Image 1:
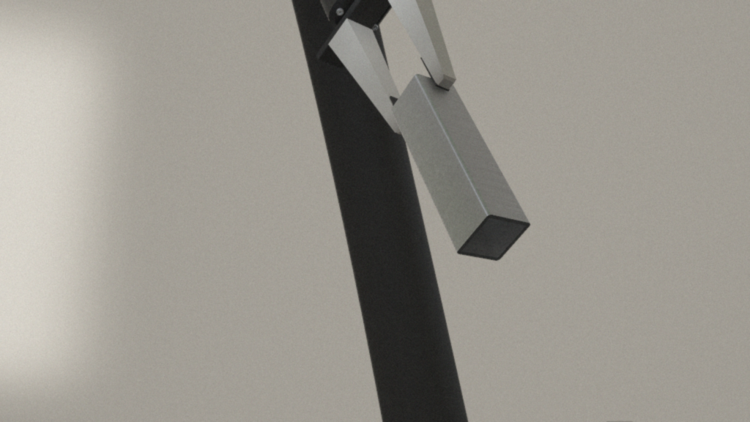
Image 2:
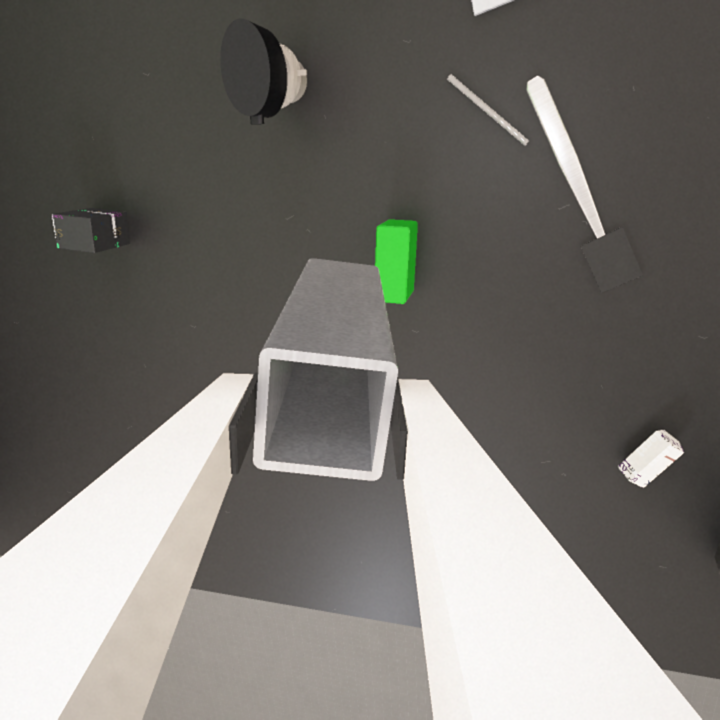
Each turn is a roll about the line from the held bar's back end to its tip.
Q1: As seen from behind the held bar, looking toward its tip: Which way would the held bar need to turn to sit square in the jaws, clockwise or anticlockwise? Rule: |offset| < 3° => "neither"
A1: Anticlockwise
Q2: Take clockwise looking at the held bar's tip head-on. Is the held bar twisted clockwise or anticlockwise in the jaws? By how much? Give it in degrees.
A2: 5° anticlockwise
